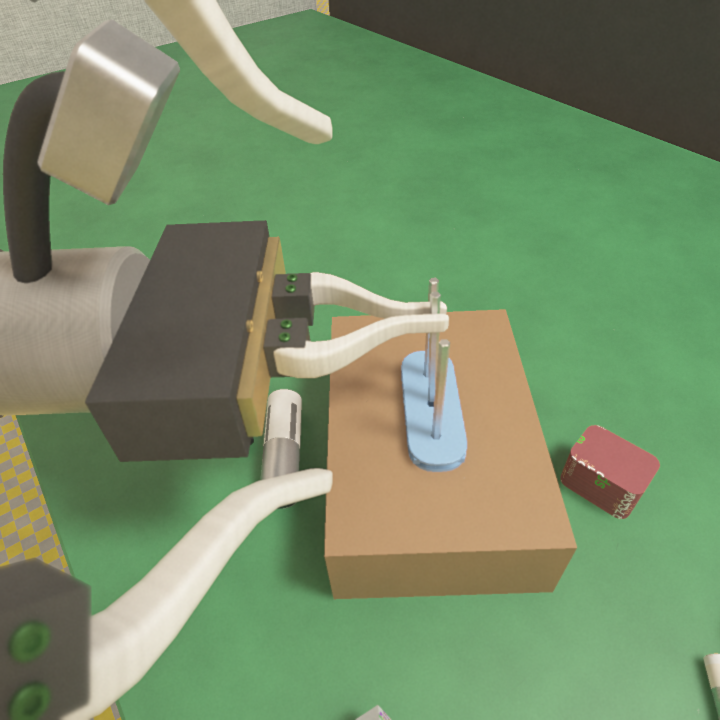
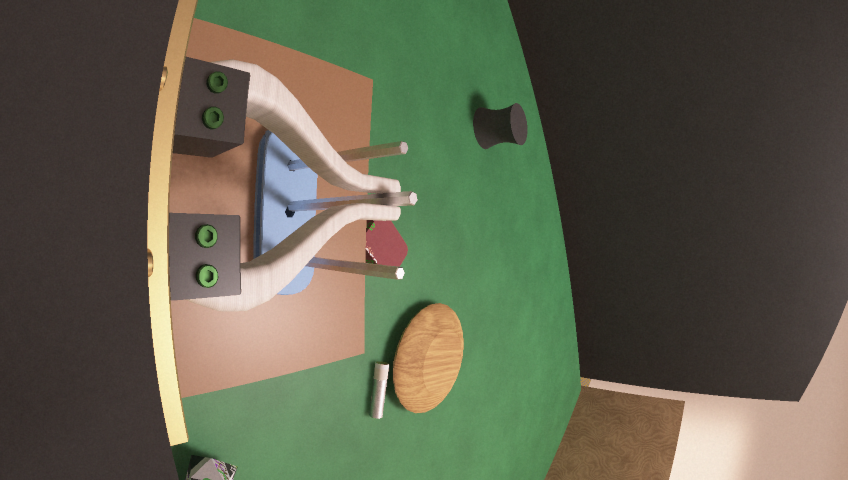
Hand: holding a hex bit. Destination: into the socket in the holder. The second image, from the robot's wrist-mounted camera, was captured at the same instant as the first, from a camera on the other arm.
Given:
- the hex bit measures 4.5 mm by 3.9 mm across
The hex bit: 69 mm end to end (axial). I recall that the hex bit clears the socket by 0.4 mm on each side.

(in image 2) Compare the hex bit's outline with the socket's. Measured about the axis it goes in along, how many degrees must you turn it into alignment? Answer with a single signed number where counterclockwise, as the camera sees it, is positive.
+12 degrees
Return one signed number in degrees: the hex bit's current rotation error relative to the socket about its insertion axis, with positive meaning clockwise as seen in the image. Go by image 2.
12
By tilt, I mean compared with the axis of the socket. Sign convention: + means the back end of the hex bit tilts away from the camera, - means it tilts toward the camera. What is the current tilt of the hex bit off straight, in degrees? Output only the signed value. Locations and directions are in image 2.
-2
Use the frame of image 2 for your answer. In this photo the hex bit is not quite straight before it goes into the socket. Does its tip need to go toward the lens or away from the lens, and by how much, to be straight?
Toward the lens, 2°
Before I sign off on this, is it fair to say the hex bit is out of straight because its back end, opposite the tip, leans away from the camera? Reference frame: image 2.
No
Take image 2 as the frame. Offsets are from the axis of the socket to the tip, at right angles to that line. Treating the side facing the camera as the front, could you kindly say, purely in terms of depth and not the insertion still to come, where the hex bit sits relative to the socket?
Behind it
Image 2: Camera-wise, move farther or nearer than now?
Nearer
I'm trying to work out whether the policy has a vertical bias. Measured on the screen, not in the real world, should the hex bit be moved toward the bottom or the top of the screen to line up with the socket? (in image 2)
Bottom
